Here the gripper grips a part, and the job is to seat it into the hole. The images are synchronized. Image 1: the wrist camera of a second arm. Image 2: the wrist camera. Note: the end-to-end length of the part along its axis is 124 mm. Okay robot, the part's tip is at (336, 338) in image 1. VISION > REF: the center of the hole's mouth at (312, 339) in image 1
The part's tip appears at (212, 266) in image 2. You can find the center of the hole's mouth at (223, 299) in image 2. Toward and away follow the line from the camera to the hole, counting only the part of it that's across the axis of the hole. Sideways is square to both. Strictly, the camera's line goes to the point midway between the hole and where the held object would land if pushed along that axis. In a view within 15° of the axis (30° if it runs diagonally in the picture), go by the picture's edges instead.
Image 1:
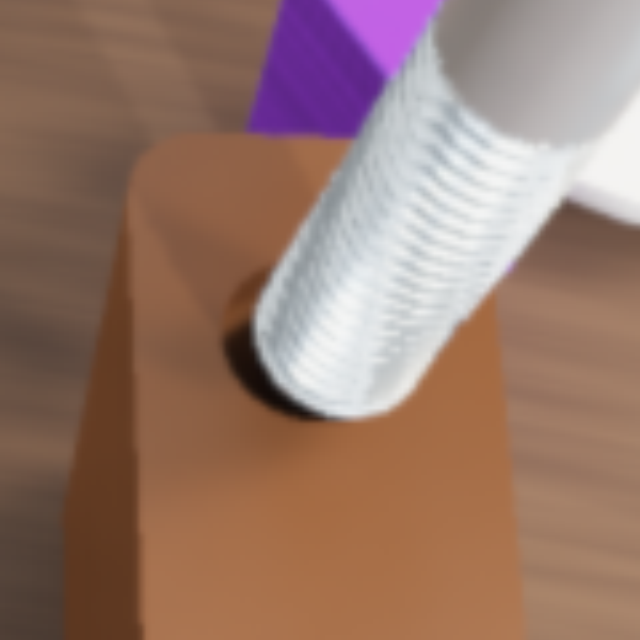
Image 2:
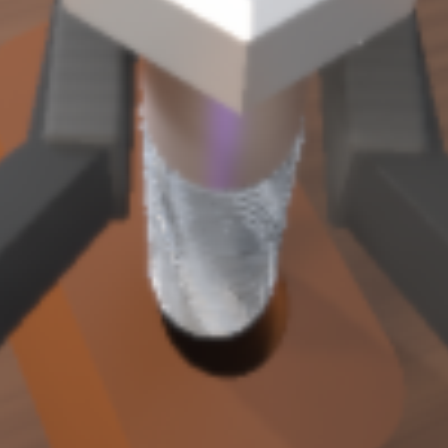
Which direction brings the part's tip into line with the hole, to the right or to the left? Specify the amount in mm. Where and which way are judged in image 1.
2.6 mm left
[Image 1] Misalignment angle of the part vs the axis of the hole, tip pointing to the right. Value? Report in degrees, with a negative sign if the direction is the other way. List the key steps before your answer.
Tip at (336, 338)
50 mm back along its center line: (484, 128)
If it were straight, that would be at (427, 95)
The difference has a component of 64.3 px to the right
At about 10.52 px/mm, that's 64.3 / 10.52 = 6.1 mm
Its tail end leans asin(6.1 / 50) = 7° that way, so its tip points to the left
Answer: -7
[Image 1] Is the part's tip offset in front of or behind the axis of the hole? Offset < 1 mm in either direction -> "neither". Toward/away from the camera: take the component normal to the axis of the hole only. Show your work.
Image 1: tip at (336, 338), hole at (312, 339)
Image 2: tip at (212, 266), hole at (223, 299)
Let g be the gap along the axis, d the offset away from image 1's camera, and s the offset to the right in image 1
s ≈ 2.6 mm
In image 1 it looks 1.1 mm out along the axis: 0.5 g + 0.87 d - 0.01 s = 1.1
In image 2 it looks 2.7 mm out along the axis: 0.29 g - 0.73 d - 0.62 s = 2.7
Solving: g = 7.4 mm, d = -3.0 mm
Answer: in front
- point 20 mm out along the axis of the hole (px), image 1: (342, 254)
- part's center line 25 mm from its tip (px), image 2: (215, 213)
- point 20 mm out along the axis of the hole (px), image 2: (244, 261)
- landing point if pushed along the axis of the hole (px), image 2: (205, 280)
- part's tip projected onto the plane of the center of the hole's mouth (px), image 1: (325, 368)
